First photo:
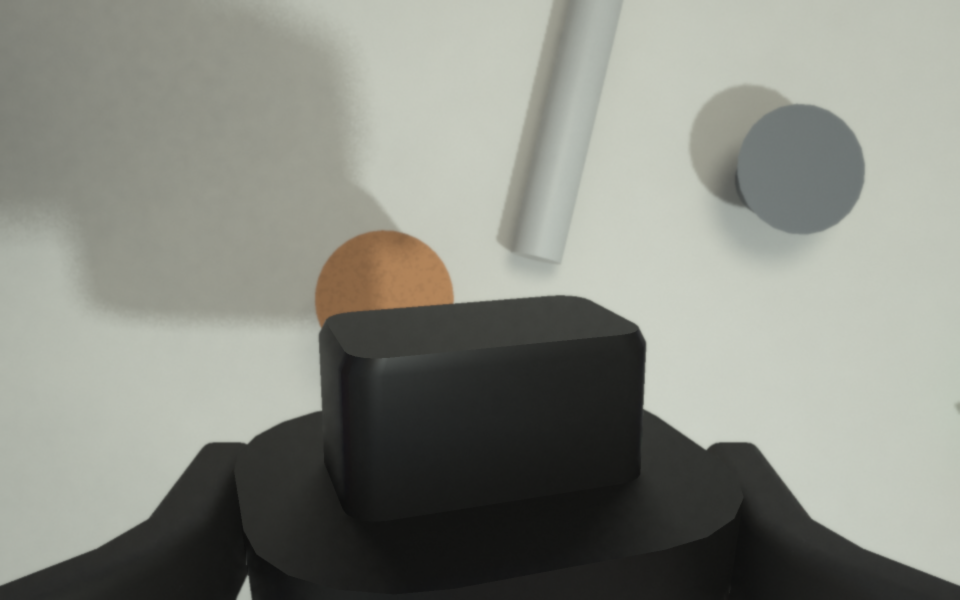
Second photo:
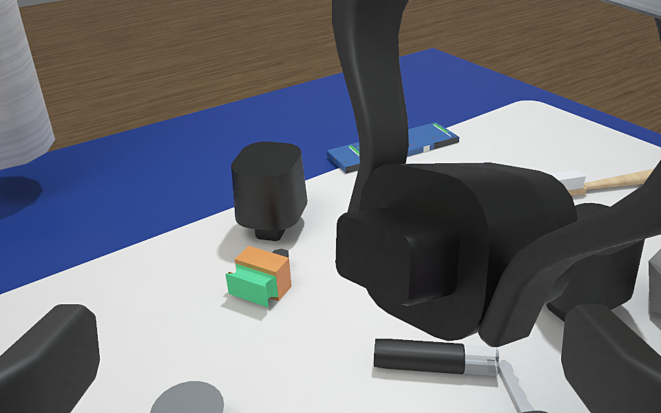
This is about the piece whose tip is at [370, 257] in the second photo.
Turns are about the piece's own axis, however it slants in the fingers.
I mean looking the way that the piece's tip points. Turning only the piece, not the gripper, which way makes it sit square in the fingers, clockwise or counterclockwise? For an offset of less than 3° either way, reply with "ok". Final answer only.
Counterclockwise

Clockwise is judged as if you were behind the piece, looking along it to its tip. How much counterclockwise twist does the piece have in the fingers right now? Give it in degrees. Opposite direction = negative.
-18.6
